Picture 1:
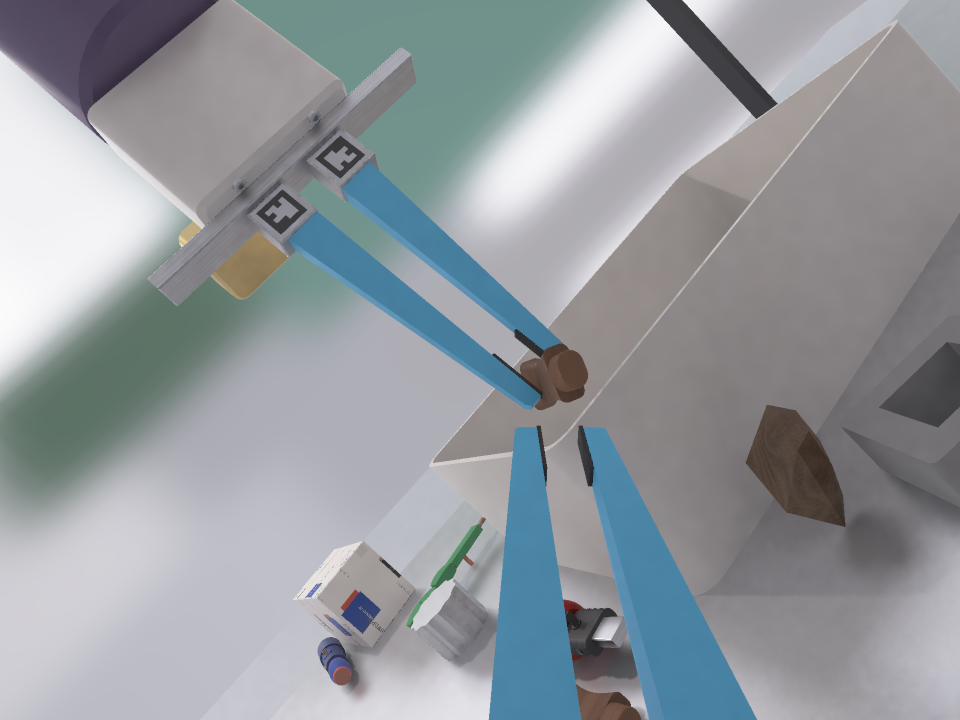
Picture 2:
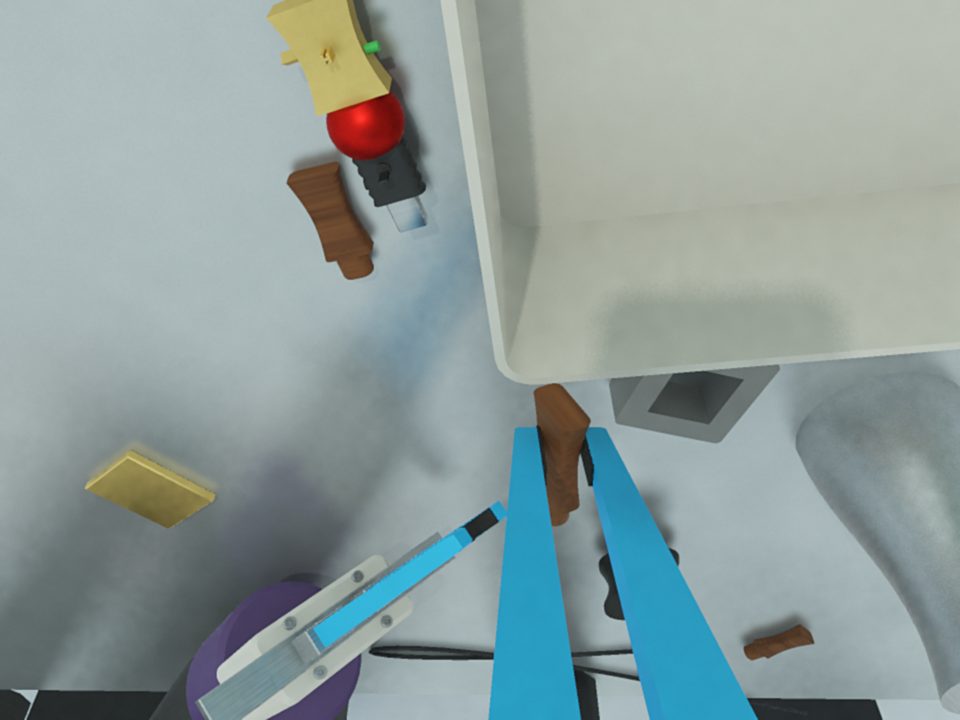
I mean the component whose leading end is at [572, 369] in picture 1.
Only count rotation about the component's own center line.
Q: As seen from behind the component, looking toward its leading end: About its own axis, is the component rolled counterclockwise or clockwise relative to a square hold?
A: Counterclockwise

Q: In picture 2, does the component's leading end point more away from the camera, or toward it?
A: Away

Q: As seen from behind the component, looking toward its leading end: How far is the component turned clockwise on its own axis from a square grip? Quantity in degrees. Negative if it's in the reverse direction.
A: -26
